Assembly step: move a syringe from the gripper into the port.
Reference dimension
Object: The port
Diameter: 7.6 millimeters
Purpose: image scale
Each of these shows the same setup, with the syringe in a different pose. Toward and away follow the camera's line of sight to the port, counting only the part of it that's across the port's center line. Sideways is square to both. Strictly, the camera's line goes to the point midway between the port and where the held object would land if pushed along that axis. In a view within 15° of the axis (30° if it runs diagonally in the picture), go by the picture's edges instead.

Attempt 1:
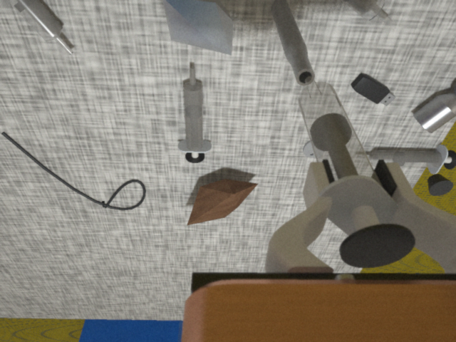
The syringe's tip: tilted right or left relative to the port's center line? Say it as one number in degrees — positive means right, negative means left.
0

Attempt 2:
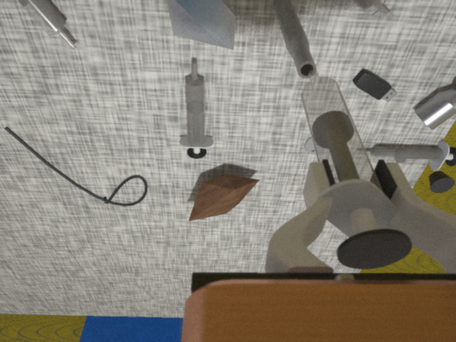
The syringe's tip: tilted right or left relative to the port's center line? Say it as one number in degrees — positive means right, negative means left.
2

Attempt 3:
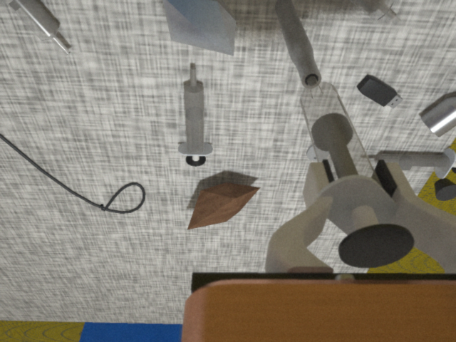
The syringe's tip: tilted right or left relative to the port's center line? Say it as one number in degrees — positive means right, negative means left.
0

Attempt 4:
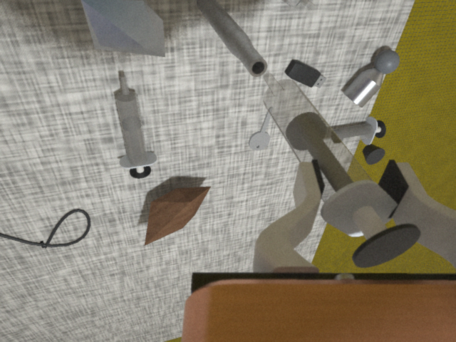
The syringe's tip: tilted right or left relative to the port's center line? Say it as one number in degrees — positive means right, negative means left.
3

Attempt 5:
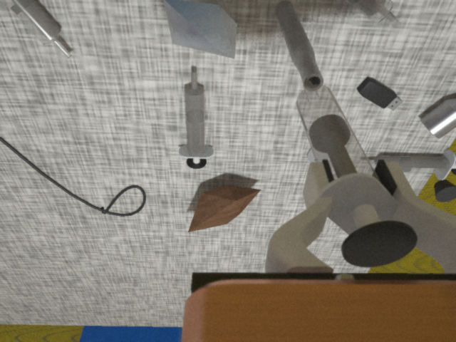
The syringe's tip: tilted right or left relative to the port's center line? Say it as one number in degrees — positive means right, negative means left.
-2

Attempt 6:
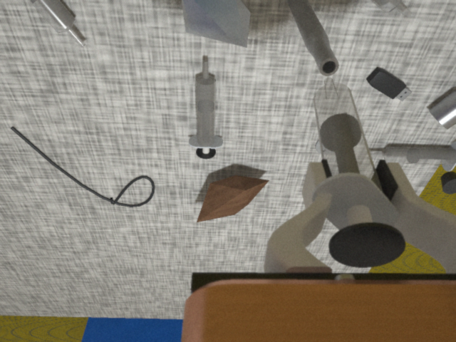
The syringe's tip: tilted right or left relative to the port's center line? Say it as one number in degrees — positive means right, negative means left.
5

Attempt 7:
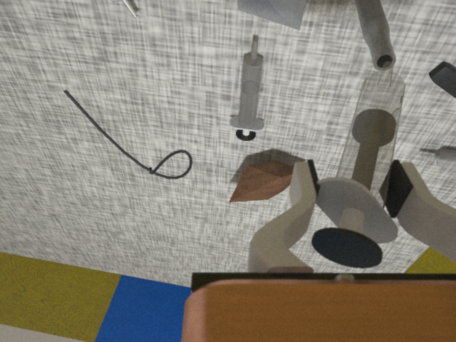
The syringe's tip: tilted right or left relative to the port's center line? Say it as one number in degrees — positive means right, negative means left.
15

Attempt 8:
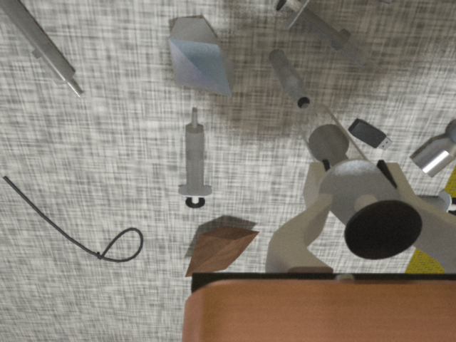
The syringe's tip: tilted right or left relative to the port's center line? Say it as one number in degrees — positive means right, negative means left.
-1
